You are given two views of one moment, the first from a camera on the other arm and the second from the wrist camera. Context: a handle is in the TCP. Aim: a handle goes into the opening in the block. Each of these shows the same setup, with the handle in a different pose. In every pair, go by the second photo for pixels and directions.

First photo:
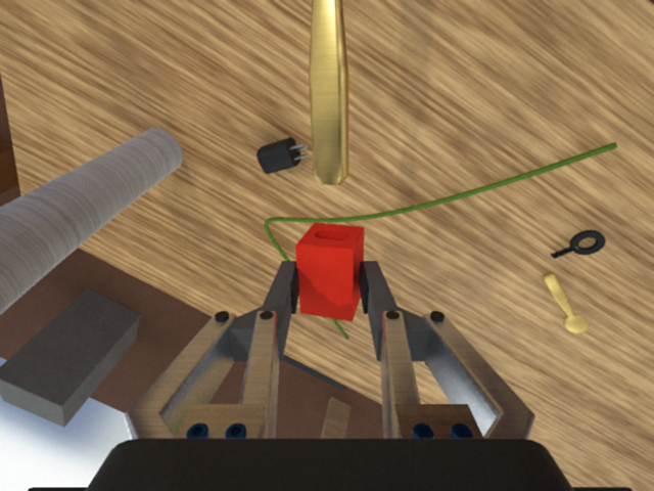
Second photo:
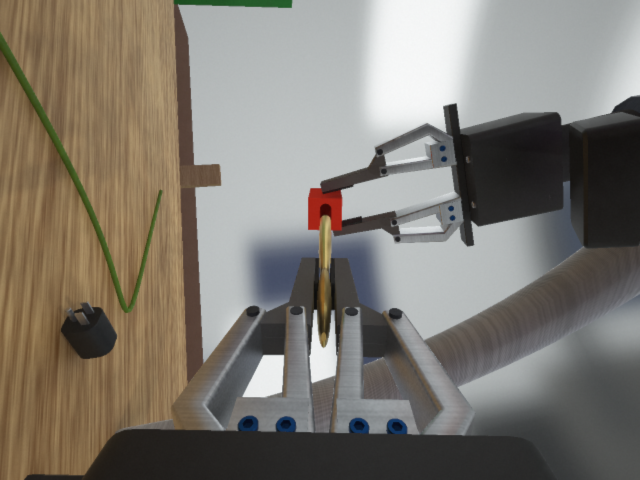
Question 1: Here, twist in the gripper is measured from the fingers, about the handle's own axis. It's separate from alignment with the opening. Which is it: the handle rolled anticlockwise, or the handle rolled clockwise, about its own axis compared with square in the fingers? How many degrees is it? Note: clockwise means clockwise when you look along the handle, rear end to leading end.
0°

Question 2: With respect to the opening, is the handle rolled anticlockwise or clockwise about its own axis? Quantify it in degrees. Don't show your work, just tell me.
0°

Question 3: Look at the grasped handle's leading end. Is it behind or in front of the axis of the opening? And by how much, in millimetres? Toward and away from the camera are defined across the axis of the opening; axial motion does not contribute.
0.0 mm

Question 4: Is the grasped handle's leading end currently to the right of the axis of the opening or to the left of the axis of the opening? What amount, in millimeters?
0.0 mm
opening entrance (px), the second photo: (325, 214)

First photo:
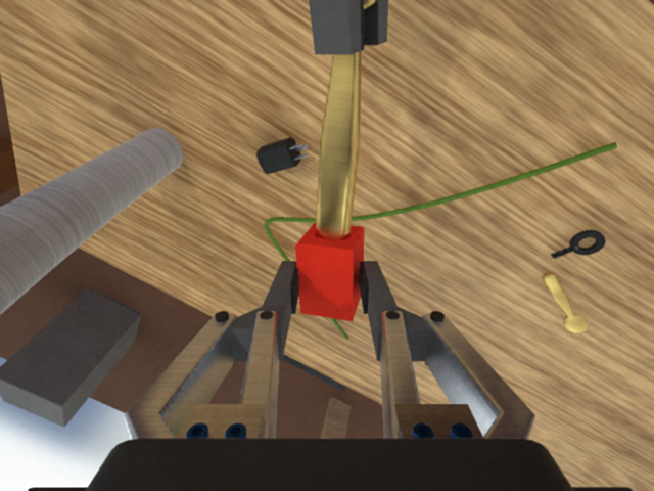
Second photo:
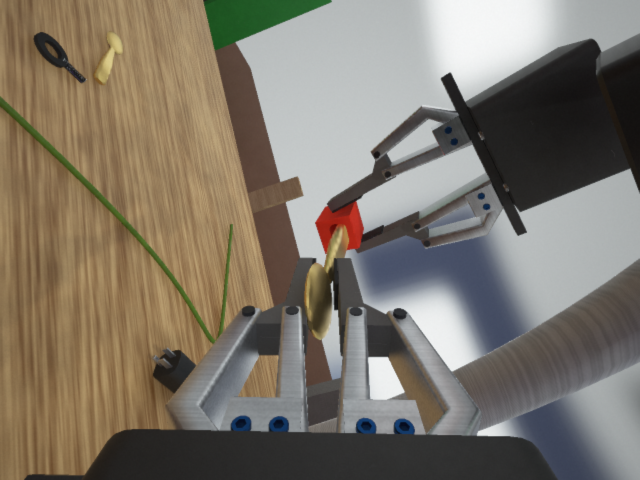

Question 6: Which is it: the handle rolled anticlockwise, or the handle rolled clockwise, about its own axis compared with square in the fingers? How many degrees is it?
16° anticlockwise

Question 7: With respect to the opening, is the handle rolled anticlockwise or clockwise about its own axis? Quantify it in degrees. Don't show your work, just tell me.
1° clockwise

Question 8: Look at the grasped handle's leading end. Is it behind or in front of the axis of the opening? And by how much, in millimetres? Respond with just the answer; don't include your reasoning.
4.0 mm in front

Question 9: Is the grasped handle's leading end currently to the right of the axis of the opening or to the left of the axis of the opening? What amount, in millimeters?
3.2 mm right
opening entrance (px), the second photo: (337, 235)
